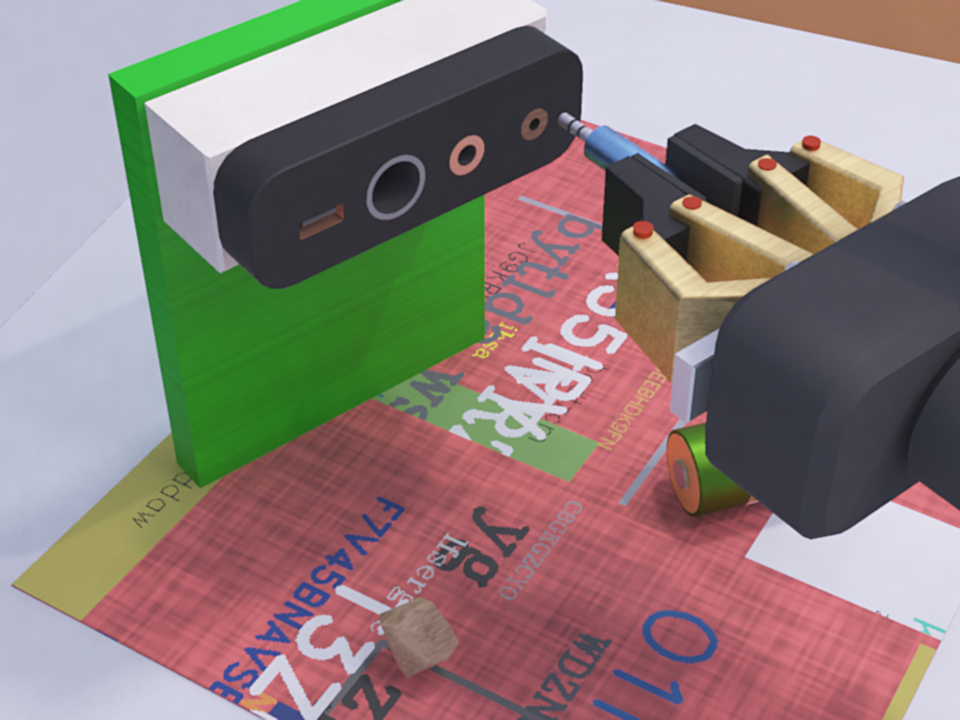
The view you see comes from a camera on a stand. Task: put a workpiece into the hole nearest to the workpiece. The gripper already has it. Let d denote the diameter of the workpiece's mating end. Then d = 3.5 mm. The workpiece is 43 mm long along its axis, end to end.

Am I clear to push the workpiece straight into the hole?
Not yet. Shift the workpiece 5.2 mm down in the image and 2.1 mm farther from the camera. Then slide it straight in.

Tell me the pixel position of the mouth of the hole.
(534, 124)

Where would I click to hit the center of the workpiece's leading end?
(561, 118)

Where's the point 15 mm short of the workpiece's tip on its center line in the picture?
(600, 144)

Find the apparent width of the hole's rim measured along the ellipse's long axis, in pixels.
14

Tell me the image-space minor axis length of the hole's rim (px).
9

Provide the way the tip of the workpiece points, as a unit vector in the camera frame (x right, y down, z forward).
[-0.62, -0.53, 0.58]

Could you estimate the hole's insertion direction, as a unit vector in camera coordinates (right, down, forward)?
[-0.62, -0.52, 0.58]

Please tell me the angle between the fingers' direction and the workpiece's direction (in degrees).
0

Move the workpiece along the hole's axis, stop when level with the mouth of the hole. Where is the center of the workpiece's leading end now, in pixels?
(541, 104)

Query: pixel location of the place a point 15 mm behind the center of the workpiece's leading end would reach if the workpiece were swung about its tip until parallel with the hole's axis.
(600, 144)
